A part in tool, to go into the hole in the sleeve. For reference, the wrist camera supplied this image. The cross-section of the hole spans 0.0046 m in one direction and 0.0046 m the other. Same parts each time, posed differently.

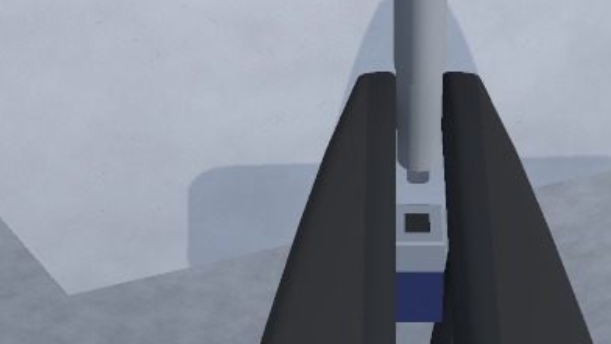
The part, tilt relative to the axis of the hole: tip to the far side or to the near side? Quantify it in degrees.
0 deg
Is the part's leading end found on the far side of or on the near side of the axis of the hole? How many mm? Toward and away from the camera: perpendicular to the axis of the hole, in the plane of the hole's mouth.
0.0 mm
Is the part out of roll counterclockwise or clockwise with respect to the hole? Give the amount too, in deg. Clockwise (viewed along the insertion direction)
0 deg
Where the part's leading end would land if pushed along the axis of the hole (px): [417, 222]

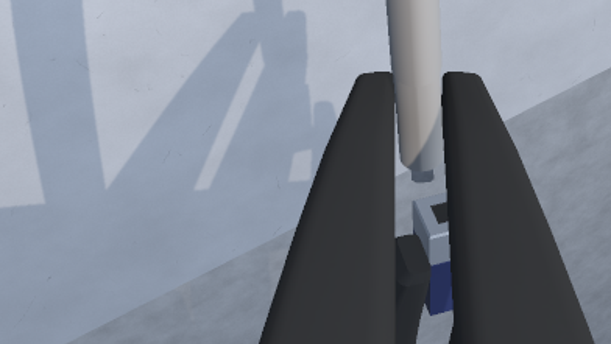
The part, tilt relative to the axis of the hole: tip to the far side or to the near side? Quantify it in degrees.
1 deg to the far side
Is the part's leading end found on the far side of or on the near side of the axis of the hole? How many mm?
1.7 mm to the near side
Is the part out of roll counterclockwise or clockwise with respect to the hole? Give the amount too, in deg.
18 deg clockwise
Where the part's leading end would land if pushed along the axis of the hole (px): [423, 218]

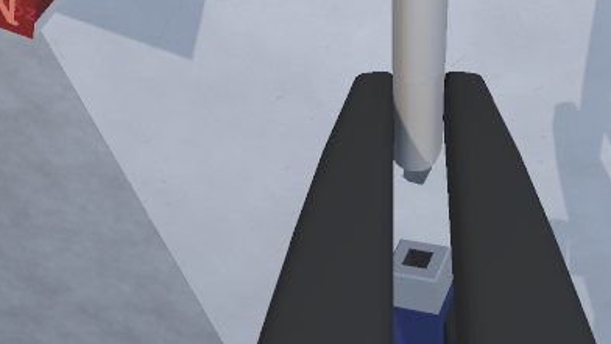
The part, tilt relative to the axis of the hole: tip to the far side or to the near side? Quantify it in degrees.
11 deg to the far side
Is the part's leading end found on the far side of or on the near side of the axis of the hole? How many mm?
2.6 mm to the far side
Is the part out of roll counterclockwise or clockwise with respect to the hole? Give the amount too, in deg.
2 deg clockwise
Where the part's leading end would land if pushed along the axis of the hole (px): [422, 249]

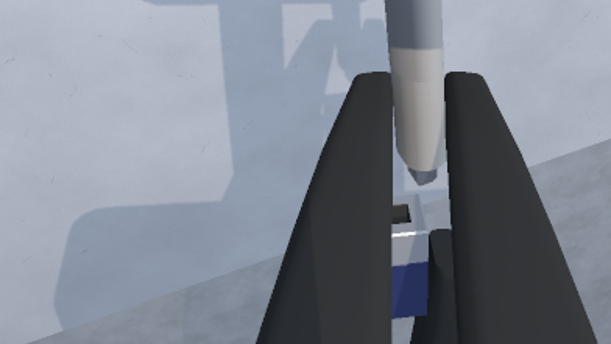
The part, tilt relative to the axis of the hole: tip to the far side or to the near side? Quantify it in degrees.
0 deg
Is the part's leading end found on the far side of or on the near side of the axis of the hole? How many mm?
1.1 mm to the far side
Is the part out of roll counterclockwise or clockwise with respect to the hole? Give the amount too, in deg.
16 deg counterclockwise
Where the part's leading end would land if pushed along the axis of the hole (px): [422, 210]

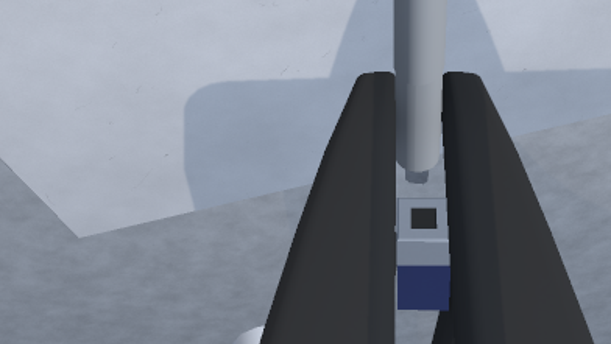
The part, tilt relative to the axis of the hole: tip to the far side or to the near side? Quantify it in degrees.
5 deg to the near side
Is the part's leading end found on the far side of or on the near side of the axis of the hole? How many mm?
0.6 mm to the far side
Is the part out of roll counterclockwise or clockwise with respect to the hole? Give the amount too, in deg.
7 deg clockwise
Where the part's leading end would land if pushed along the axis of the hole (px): [417, 215]
